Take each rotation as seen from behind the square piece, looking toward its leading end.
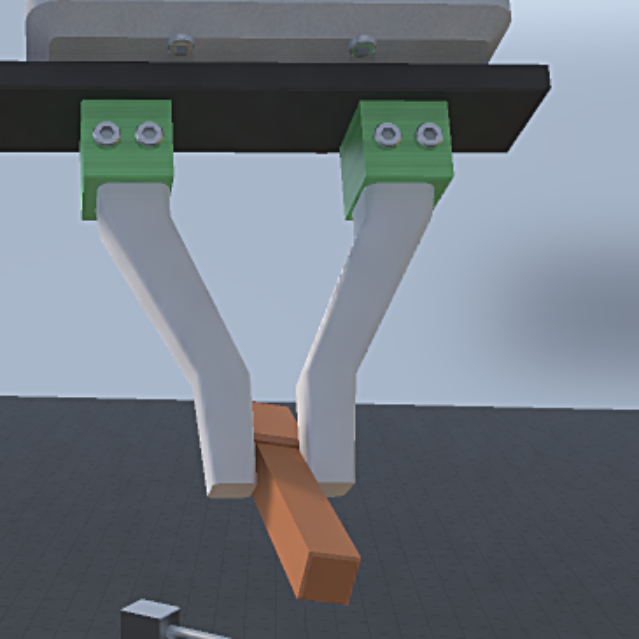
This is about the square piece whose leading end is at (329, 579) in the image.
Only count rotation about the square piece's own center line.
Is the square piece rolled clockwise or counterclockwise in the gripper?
Counterclockwise
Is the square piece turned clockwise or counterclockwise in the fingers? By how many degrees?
Counterclockwise, 9 deg
